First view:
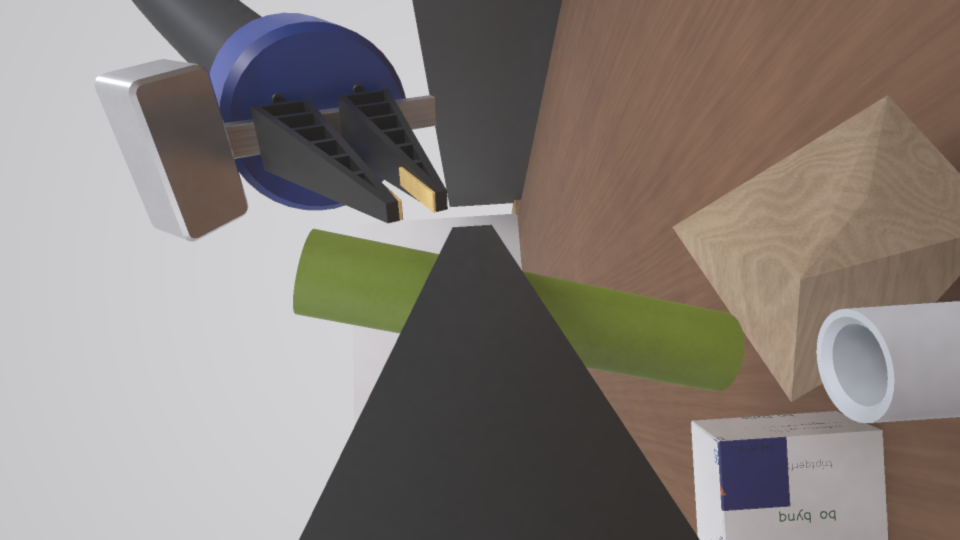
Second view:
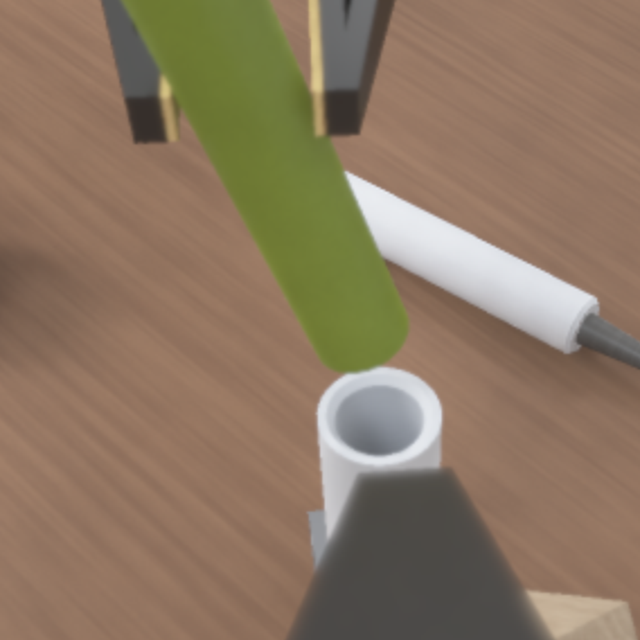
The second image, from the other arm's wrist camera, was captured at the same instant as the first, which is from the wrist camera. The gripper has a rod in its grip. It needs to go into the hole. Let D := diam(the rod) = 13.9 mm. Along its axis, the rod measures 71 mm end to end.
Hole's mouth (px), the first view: [851, 365]
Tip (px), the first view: [719, 351]
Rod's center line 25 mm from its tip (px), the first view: [583, 325]
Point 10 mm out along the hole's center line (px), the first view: [794, 368]
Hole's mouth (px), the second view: [379, 414]
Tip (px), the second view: [361, 333]
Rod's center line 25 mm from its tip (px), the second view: [300, 209]
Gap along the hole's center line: 2.20 cm
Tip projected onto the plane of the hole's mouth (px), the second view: [365, 430]
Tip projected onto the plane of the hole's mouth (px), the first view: [844, 343]
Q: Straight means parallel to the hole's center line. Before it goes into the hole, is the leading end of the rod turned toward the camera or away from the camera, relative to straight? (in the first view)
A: away
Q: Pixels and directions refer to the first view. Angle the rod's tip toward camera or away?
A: toward
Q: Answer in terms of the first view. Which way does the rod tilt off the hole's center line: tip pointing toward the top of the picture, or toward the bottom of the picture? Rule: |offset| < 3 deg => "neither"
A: Down
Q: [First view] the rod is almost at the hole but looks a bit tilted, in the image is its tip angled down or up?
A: its tip is angled down.
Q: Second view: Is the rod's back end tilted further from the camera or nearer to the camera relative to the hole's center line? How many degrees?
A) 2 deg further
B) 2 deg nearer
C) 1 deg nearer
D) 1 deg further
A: B
